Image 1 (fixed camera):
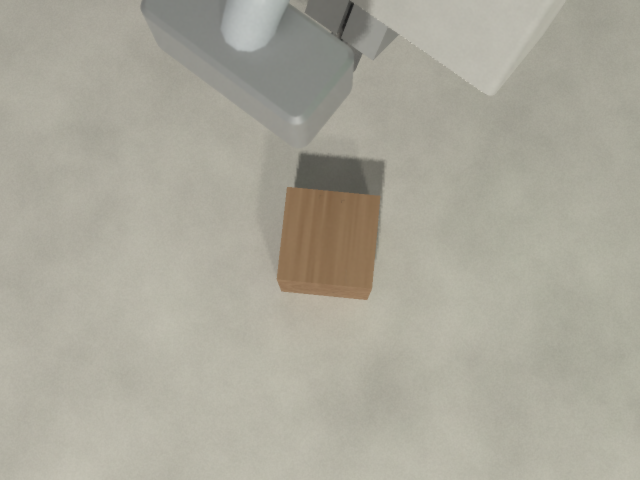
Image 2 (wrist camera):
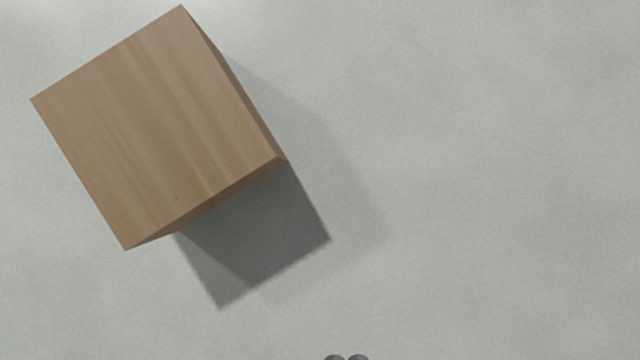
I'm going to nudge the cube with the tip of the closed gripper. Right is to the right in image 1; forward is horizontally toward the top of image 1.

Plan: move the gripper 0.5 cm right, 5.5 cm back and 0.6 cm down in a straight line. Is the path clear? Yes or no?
No
